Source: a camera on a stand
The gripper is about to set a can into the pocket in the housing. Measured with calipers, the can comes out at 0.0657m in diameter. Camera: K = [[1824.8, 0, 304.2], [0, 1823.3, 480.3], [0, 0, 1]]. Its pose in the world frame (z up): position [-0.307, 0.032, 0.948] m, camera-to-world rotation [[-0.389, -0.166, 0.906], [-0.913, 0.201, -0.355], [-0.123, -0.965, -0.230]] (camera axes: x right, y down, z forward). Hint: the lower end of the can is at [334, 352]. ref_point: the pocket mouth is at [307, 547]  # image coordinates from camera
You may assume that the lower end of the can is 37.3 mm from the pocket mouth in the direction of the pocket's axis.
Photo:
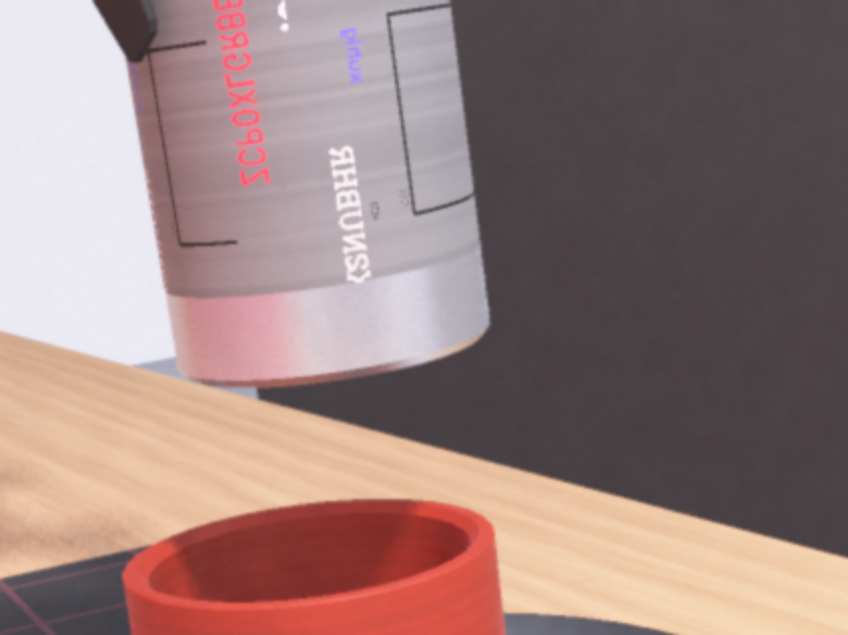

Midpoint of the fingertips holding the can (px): [299, 28]
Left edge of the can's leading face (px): [189, 374]
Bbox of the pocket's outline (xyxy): [147, 504, 468, 598]
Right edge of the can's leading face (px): [479, 330]
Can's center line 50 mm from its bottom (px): [298, 111]
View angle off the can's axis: 80°
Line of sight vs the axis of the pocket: 75°
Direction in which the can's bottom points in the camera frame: [0.15, 0.96, 0.24]
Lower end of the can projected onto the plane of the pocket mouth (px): [355, 523]
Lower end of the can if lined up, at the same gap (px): [285, 370]
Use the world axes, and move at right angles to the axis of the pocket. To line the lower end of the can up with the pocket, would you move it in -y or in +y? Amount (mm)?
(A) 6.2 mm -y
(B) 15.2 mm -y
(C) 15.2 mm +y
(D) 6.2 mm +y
C
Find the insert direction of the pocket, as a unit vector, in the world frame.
[0.00, 0.00, -1.00]
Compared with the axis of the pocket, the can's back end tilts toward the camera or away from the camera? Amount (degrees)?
Toward, 1°
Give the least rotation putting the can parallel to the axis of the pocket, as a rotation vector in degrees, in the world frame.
[1, 0, 0]
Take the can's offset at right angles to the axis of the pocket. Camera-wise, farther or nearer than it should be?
Farther
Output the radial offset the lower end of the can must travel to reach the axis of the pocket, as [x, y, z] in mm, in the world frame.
[-9.8, 15.2, 0.0]
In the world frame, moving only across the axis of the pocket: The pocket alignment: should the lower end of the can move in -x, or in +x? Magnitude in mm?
-x, 9.8 mm
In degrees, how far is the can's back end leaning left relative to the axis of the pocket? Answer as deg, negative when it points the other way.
1
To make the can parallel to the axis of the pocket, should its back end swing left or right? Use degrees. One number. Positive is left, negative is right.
-1
